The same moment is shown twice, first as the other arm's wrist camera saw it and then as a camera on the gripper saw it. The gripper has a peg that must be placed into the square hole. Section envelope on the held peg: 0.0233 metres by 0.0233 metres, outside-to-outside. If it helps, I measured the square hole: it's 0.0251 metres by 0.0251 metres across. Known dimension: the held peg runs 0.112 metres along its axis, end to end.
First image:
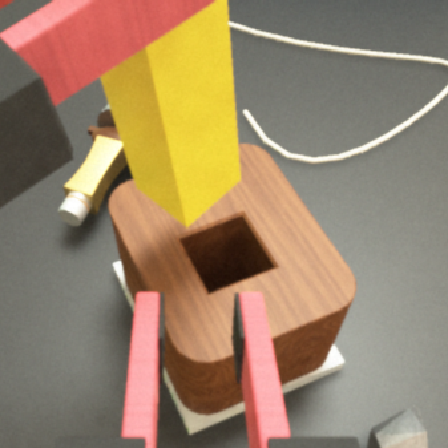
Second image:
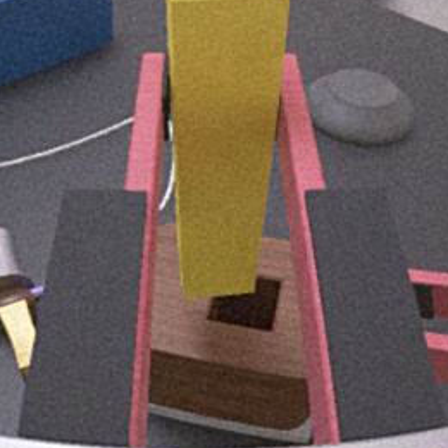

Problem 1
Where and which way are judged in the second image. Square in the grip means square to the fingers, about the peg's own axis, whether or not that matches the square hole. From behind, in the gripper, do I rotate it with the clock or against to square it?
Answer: with
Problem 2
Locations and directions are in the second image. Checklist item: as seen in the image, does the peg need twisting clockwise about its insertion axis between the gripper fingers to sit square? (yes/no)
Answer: Yes
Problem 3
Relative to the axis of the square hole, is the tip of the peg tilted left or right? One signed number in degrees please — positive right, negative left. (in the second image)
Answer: 1
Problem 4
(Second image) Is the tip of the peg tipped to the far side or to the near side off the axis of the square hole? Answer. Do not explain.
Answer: Far side
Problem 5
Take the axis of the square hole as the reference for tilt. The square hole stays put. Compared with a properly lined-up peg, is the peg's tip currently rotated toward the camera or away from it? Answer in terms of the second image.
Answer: The tip is rotated 7° away from the camera.
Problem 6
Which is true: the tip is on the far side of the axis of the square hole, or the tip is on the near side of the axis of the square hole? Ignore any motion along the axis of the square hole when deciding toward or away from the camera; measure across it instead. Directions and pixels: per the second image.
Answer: Near side
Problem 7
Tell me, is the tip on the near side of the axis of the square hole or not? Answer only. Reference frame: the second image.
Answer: Yes
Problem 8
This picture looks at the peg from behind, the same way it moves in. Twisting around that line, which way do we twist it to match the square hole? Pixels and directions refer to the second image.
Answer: Clockwise.
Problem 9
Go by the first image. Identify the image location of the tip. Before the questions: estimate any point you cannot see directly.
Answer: [188, 186]
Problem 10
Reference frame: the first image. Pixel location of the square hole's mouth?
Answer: [226, 251]
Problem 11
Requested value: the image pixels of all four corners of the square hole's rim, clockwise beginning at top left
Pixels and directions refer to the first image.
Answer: [178, 237], [242, 213], [275, 265], [208, 292]
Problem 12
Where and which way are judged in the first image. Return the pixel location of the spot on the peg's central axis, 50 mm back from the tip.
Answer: [161, 51]
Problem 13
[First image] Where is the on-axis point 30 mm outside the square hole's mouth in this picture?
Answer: [229, 193]
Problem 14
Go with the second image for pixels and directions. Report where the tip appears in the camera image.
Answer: [214, 268]
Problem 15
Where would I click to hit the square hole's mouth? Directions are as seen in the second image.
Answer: [245, 298]
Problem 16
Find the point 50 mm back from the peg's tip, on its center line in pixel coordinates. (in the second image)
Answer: [217, 170]
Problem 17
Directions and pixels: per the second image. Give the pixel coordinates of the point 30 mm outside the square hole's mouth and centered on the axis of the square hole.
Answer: [252, 248]
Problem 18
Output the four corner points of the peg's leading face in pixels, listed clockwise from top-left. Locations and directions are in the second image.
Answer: [181, 246], [240, 241], [249, 291], [186, 297]
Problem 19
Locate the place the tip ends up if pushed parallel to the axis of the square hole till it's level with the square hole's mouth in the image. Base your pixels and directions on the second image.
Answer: [211, 310]
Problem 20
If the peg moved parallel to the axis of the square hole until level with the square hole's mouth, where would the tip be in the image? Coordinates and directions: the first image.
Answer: [190, 235]
